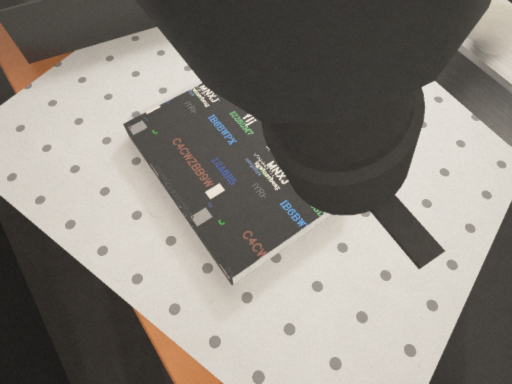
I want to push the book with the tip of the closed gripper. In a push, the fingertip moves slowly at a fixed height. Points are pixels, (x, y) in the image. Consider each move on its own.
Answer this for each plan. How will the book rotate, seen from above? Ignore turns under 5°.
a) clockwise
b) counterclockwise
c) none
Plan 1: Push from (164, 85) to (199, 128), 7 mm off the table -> c
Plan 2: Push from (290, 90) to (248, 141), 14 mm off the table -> c
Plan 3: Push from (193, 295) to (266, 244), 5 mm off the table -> b
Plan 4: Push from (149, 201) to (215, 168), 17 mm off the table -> c
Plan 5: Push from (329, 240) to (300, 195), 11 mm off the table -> b
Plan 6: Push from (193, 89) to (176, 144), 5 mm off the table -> b
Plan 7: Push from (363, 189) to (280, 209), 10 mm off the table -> a
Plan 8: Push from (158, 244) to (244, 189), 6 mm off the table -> b
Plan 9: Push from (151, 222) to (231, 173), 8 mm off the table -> b
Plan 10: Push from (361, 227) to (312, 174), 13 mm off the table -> b
